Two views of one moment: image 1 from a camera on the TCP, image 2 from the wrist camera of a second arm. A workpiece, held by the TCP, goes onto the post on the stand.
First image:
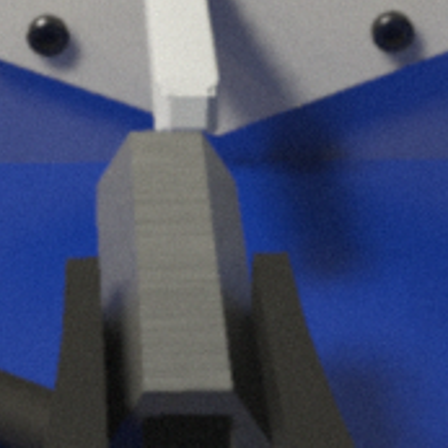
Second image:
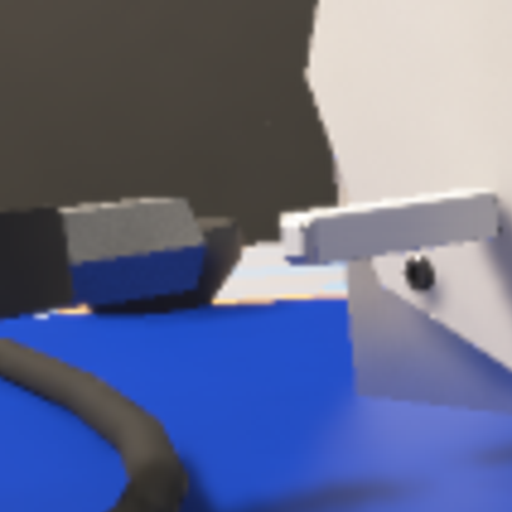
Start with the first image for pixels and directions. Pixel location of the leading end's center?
x=166, y=181
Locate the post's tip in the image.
x=188, y=111
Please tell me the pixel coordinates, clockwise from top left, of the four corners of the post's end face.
x=162, y=89, x=214, y=88, x=213, y=134, x=162, y=134
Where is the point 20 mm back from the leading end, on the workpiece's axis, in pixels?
x=177, y=314
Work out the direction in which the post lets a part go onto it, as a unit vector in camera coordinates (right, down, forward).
[0.01, -0.35, 0.94]
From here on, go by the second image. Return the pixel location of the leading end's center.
x=176, y=242
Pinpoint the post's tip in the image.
x=292, y=242
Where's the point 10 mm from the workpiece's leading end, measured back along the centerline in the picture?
x=106, y=252
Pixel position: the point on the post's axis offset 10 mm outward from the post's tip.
x=228, y=251
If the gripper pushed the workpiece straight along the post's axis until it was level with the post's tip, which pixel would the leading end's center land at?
x=276, y=228
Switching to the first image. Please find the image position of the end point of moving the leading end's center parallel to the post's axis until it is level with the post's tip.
x=158, y=98
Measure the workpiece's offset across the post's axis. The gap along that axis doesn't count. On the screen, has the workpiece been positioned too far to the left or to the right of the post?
It has been positioned too far to the left.
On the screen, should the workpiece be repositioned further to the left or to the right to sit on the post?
It should be repositioned further to the right.
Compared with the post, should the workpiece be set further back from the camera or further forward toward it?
Further back
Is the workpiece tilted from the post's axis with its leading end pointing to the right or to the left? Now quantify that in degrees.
0.3° right
